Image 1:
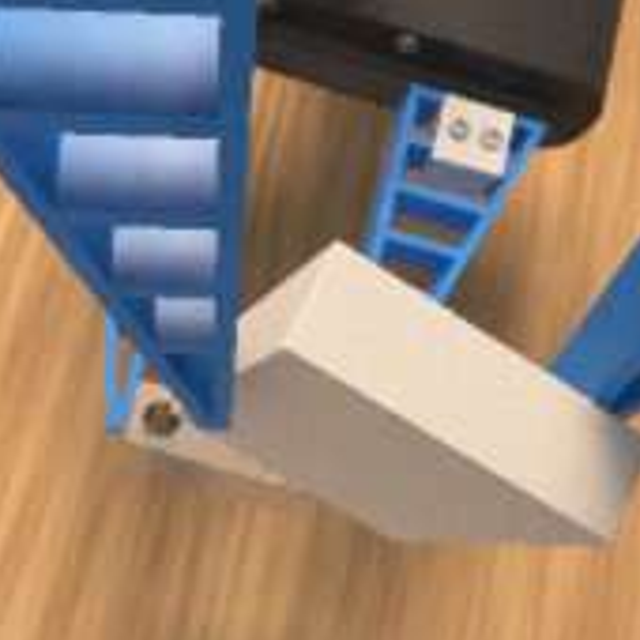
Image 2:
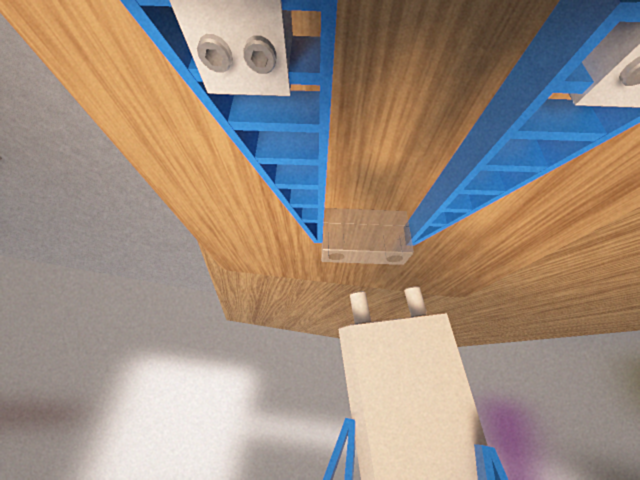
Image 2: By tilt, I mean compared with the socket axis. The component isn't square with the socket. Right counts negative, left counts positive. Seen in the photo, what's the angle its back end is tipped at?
-7°

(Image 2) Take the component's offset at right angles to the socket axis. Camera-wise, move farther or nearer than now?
Nearer

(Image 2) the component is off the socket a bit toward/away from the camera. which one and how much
away, 5.5 mm

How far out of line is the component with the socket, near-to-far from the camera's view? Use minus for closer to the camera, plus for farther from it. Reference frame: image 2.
+5.5 mm

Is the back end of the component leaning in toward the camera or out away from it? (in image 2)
away

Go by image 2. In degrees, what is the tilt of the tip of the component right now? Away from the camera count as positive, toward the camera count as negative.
-9°

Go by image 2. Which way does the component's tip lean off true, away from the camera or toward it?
Toward

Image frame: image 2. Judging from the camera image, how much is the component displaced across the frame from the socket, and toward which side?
7.9 mm toward the right

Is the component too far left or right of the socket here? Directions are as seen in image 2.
right

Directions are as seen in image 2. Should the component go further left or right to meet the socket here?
left
